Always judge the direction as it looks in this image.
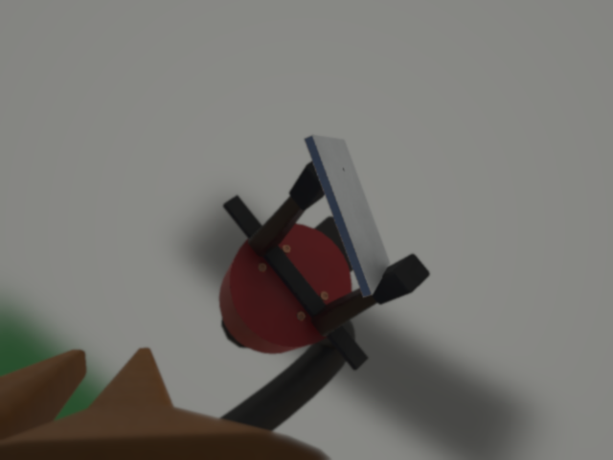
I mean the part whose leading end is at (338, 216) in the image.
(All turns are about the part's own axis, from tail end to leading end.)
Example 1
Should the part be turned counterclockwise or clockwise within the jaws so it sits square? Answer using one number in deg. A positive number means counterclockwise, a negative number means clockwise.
19.5
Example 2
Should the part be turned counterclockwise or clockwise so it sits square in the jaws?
counterclockwise
